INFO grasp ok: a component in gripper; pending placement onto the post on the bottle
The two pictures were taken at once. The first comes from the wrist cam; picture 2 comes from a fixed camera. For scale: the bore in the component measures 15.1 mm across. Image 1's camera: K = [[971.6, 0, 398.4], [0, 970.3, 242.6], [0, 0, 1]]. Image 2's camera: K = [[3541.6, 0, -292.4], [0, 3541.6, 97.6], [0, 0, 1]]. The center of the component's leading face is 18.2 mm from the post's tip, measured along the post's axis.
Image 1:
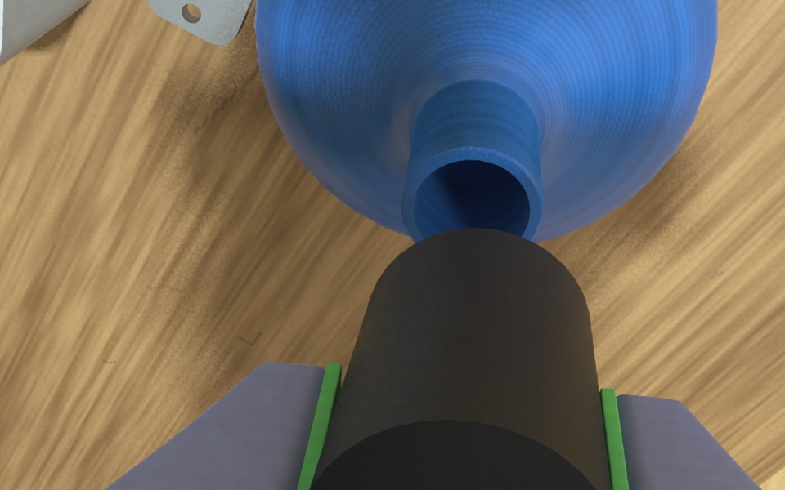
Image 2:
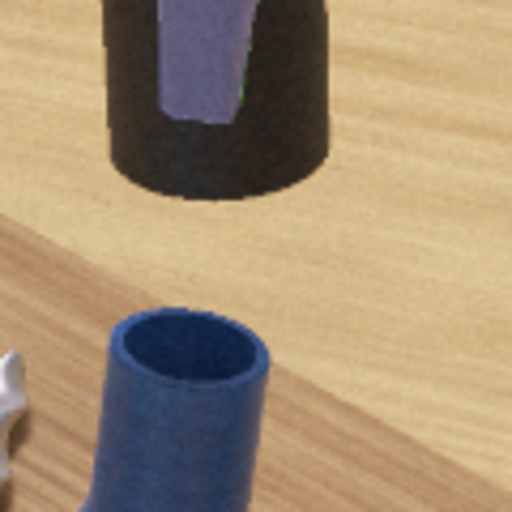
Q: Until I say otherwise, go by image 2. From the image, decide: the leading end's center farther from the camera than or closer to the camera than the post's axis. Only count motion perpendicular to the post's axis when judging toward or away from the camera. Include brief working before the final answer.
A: Image 2: leading end at (218, 151), post at (190, 346)
Image 1: leading end at (477, 329), post at (471, 211)
Let g be the gap along the axis, d the offset away from image 2's camera, and s the offset to the right in image 2
s ≈ 0.2 mm
In image 2 it looks 16.3 mm out along the axis: 0.87 g + 0.5 d = 16.3
In image 1 it looks 1.0 mm across the axis (right is positive): 1.0 d + 0.07 s = 1.0
Solving: g = 18.2 mm, d = 1.0 mm
Answer: farther
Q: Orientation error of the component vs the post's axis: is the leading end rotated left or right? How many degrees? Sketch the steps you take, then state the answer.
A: Leading end at (218, 151)
10 mm back along its center line: (215, 42)
If it were straight, that would be at (233, 42)
The difference has a component of 18.4 px left
At about 12.41 px/mm, that's 18.4 / 12.41 = 1.5 mm
Its tail end leans asin(1.5 / 10) = 9° that way, so its leading end points right
Answer: 9 degrees right
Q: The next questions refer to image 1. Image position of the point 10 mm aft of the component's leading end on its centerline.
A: (470, 397)
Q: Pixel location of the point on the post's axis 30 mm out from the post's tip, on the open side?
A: (458, 428)
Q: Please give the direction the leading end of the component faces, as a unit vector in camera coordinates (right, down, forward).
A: [0.12, -0.41, 0.90]
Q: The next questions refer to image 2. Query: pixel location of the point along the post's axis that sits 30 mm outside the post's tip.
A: (232, 28)
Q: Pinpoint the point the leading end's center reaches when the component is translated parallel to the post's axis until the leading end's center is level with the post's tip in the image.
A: (193, 341)
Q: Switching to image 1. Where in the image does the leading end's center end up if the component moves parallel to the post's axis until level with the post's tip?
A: (481, 213)
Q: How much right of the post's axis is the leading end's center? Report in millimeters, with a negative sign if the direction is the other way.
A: +1.0
